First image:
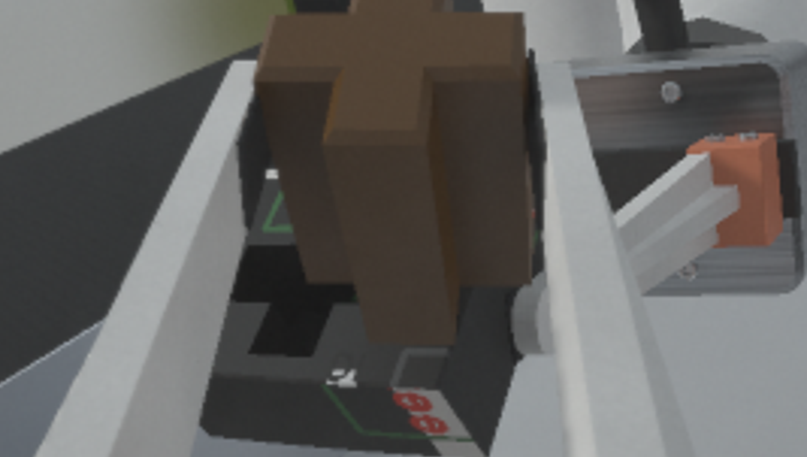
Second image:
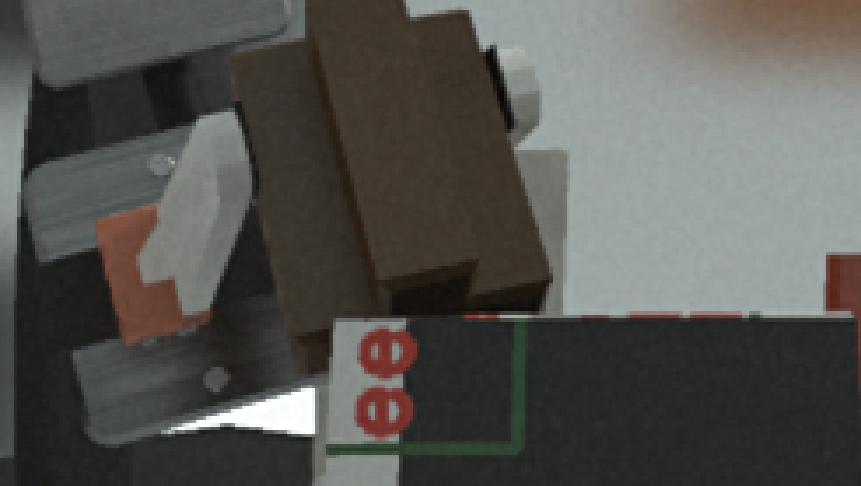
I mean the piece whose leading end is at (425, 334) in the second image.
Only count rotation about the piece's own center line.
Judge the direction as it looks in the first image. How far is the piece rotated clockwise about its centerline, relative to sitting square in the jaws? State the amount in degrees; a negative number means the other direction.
4
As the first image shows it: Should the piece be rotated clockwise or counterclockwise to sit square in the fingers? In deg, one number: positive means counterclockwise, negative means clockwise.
4
